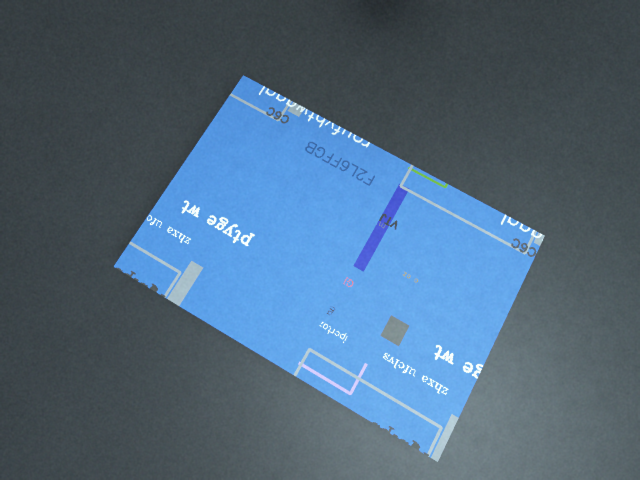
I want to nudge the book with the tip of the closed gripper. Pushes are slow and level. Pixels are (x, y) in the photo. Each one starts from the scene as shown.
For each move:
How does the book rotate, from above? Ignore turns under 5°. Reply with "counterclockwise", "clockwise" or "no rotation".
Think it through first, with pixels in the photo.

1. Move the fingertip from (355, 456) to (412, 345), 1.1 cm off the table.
Center of mass: (330, 254)
Looking along the push, its line passes 5.9 cm right of the center of mass.
Pushing on the right turns it counterclockwise.
Answer: counterclockwise

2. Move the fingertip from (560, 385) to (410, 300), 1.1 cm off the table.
Center of mass: (330, 254)
Looking along the push, its line passes 0.1 cm left of the center of mass.
That leaves almost no lever to turn it.
Answer: no rotation

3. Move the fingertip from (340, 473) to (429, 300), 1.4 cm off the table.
Center of mass: (330, 254)
Looking along the push, its line passes 5.5 cm right of the center of mass.
Pushing on the right turns it counterclockwise.
Answer: counterclockwise

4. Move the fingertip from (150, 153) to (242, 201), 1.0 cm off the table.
Center of mass: (330, 254)
Looking along the push, its line passes 0.3 cm left of the center of mass.
That leaves almost no lever to turn it.
Answer: no rotation
